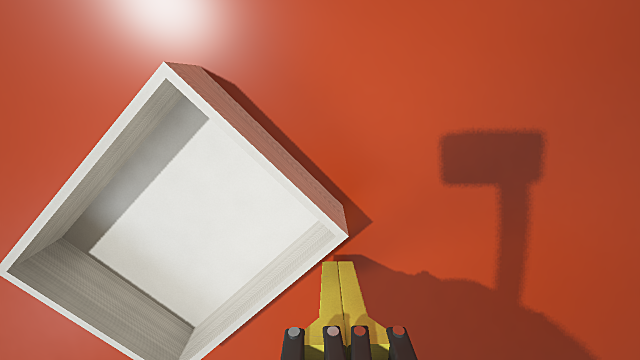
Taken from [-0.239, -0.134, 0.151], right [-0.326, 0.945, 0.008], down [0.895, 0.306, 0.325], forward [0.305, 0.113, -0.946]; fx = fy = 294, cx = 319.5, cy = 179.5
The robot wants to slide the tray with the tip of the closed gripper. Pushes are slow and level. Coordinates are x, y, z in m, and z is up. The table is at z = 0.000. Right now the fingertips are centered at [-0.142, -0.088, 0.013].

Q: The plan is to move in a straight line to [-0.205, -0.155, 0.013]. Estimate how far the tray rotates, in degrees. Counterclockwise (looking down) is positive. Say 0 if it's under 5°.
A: 42

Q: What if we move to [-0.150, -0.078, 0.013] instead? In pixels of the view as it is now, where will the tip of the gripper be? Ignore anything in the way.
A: [360, 272]

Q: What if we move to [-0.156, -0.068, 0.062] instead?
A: [406, 344]
